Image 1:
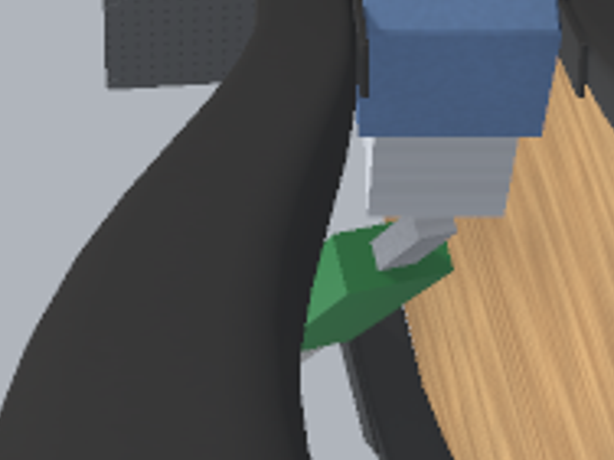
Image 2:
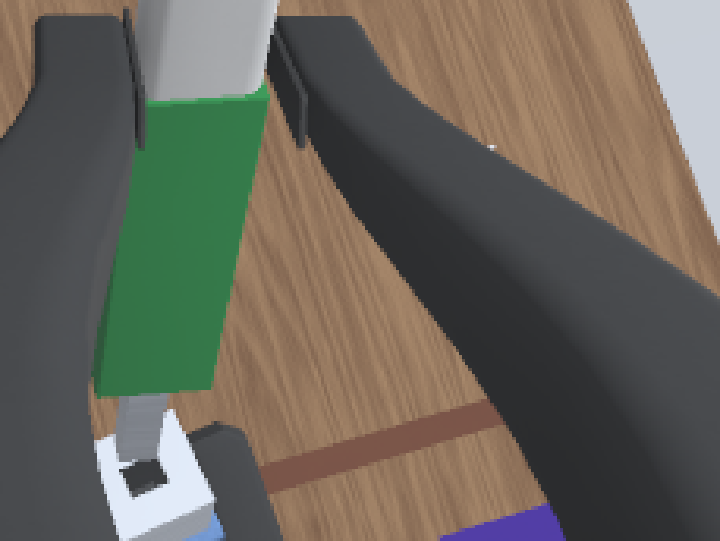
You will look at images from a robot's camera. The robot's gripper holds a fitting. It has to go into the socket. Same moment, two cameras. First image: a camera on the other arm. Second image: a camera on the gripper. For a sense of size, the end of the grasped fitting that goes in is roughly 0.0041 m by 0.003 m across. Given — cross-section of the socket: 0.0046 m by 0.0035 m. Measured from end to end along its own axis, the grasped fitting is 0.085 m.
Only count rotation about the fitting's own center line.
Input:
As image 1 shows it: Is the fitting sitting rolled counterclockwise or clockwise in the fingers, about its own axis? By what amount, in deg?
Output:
clockwise, 8 degrees

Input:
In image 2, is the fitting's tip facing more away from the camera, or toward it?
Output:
away
